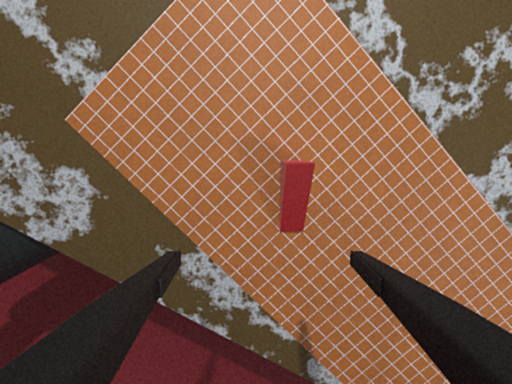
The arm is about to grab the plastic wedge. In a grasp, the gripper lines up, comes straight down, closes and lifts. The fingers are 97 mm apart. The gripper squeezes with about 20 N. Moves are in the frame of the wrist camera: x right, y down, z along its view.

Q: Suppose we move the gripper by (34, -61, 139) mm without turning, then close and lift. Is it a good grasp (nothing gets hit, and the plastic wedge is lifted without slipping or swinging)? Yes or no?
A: Yes

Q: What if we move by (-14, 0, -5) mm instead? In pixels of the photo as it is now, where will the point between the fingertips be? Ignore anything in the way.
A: (241, 259)

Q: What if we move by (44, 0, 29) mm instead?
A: (327, 246)

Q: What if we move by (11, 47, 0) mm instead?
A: (284, 338)

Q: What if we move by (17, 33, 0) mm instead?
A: (295, 314)

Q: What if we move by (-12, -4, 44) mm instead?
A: (247, 237)

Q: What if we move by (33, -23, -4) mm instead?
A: (326, 218)

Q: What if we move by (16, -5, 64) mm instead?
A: (282, 231)

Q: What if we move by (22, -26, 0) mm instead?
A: (304, 211)
